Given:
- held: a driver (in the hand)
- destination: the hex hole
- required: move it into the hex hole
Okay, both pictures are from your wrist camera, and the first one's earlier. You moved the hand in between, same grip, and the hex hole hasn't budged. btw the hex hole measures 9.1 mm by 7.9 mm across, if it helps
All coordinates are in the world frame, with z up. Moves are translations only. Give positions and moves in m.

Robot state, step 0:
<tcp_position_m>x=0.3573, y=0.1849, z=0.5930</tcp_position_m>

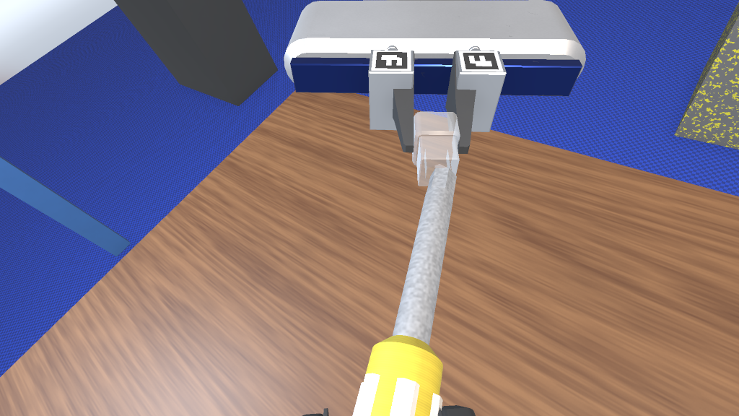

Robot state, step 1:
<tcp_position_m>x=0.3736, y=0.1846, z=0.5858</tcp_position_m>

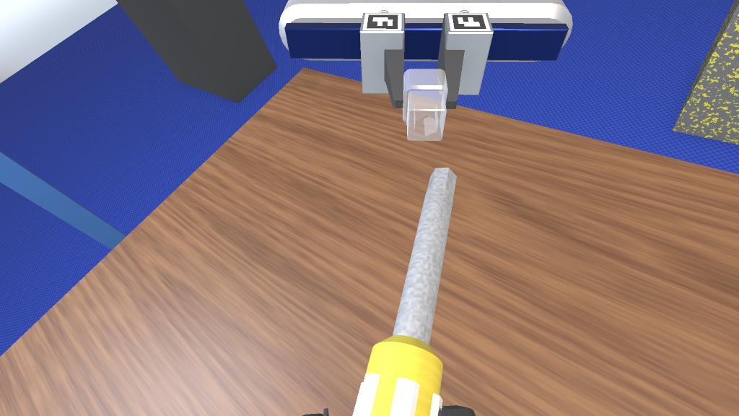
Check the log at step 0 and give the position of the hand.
x=0.3573, y=0.1849, z=0.5930
